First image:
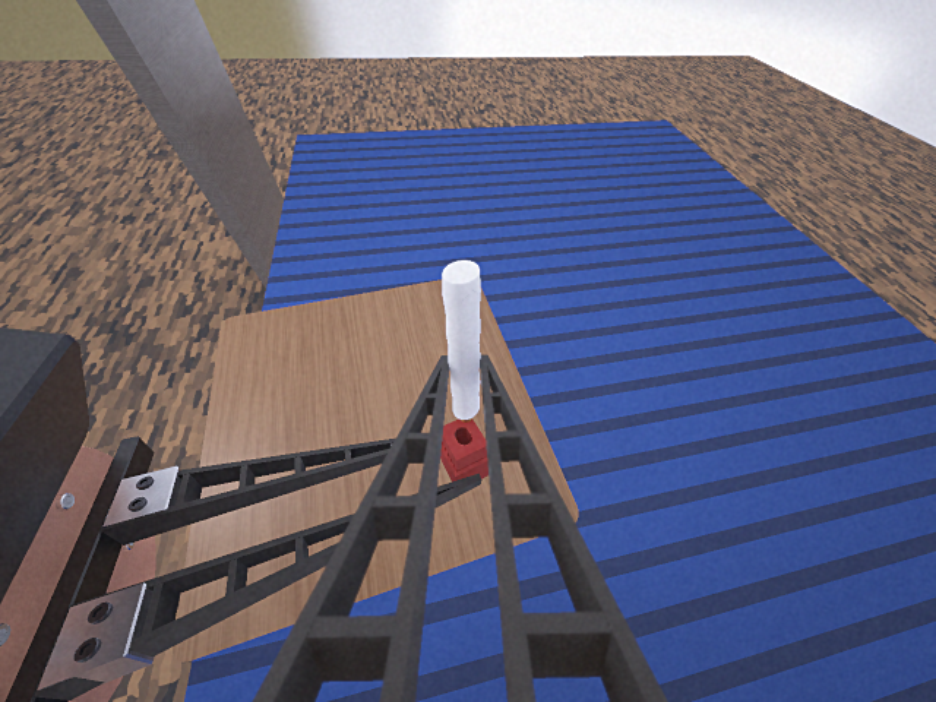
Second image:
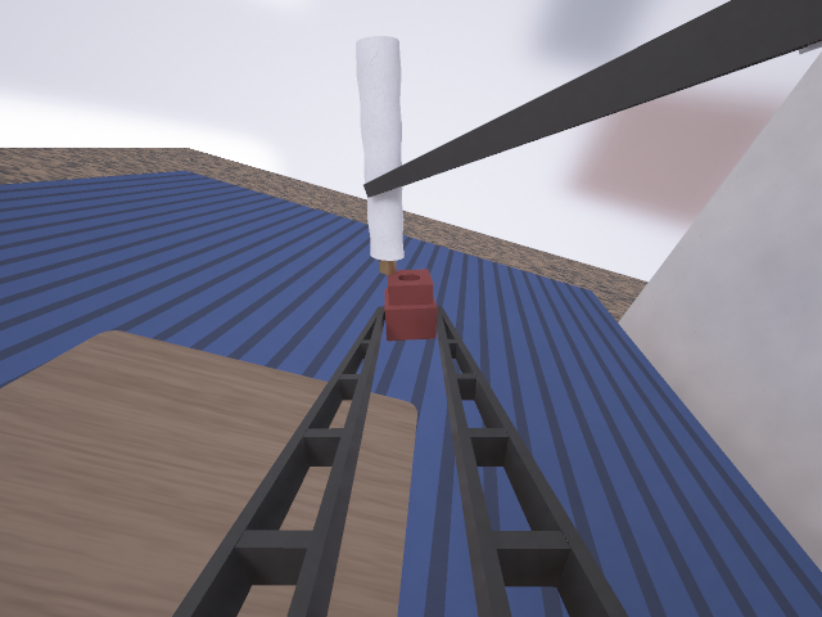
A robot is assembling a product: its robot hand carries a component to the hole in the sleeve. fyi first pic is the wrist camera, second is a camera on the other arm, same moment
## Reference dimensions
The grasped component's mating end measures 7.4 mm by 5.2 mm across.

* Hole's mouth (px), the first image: (463, 435)
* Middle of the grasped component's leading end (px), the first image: (466, 415)
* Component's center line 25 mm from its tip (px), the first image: (465, 375)
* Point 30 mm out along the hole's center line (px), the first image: (460, 387)
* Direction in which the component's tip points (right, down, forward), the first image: [0.02, 0.73, 0.68]
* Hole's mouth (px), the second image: (409, 277)
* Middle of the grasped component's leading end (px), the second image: (387, 271)
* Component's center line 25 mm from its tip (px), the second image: (384, 205)
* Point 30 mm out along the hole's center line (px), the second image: (408, 193)
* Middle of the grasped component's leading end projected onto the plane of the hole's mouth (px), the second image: (387, 272)
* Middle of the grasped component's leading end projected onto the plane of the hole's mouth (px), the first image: (466, 415)
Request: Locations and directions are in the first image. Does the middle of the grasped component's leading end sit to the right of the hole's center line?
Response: Yes
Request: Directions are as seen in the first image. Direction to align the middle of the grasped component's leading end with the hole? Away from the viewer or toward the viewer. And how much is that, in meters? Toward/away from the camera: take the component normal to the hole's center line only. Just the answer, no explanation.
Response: 0.010 m toward
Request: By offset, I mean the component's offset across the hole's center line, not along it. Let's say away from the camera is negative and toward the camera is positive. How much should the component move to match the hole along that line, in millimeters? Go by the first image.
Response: +10 mm
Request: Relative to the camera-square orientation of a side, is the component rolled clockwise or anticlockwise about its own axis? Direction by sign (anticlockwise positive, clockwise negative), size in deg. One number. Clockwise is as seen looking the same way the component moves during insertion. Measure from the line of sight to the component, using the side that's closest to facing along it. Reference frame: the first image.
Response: -16
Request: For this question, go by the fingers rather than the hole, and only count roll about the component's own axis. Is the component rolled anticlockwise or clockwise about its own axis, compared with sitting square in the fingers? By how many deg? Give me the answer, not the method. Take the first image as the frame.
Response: 15° clockwise
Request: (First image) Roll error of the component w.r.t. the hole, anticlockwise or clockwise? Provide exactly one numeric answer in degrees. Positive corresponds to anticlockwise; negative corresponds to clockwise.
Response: -42
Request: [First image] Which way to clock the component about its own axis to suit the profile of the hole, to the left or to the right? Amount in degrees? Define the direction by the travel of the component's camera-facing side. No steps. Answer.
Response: 42° right
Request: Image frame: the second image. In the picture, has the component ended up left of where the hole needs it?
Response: Yes
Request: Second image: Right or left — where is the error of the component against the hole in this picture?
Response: Left
